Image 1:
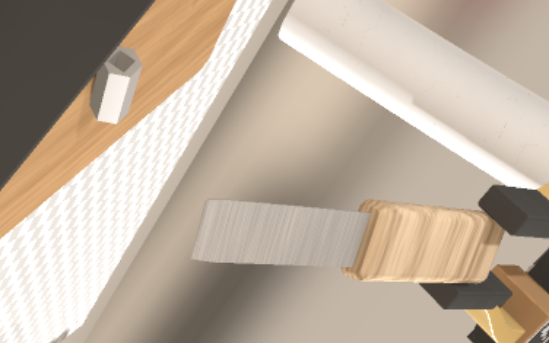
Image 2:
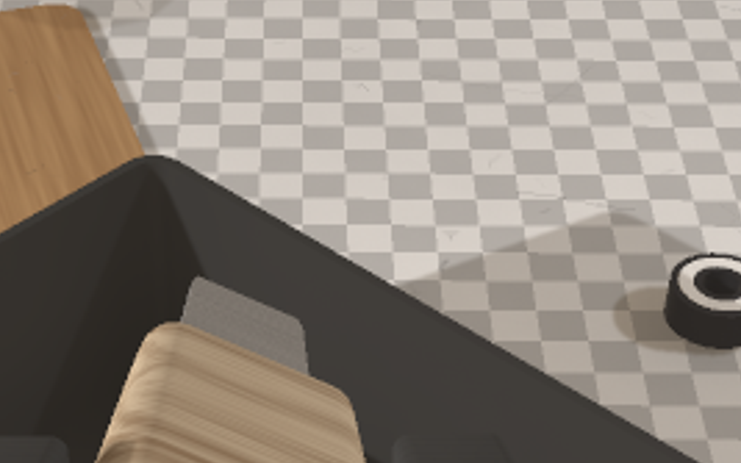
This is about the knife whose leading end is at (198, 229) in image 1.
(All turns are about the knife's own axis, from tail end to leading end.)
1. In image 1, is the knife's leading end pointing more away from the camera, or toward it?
Toward

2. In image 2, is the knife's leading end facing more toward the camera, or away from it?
Away

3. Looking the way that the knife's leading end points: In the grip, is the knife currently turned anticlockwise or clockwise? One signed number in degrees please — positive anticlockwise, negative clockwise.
-24
